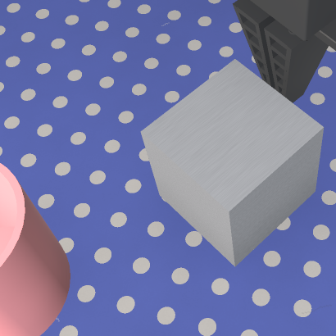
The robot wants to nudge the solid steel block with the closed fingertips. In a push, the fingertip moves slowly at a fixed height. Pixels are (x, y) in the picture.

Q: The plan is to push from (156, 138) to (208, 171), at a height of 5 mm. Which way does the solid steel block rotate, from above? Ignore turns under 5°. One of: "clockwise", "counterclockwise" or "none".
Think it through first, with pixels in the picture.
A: In the picture, it goes mostly right.
The center of mass is at (235, 164). Projected to the push's height, it's at (237, 189).
The push's line passes through the center of mass.
Pushing right, through the center of mass, slides it with almost no turn.
Answer: none
